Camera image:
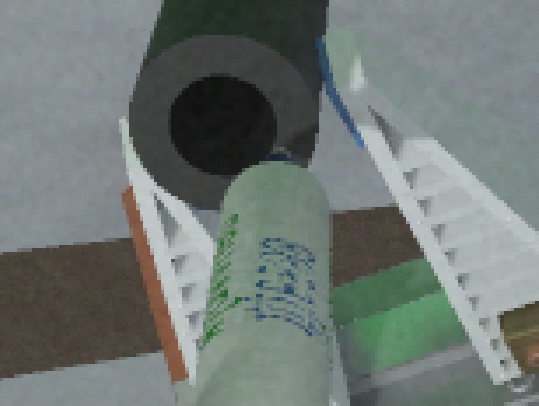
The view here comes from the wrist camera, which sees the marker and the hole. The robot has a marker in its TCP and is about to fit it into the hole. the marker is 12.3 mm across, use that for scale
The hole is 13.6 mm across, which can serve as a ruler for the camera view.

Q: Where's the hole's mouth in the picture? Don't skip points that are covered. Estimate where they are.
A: (222, 126)

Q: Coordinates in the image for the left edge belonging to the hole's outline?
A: (169, 117)

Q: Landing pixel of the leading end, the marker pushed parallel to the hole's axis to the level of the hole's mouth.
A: (281, 145)

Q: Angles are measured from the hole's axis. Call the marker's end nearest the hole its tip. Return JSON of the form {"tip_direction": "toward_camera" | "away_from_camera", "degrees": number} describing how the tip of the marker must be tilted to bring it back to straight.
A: {"tip_direction": "toward_camera", "degrees": 6}

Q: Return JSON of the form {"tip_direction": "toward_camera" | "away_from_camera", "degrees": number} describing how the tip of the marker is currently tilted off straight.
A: {"tip_direction": "away_from_camera", "degrees": 6}

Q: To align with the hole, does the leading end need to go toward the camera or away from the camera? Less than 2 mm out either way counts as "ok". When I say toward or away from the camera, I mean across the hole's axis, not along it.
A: ok
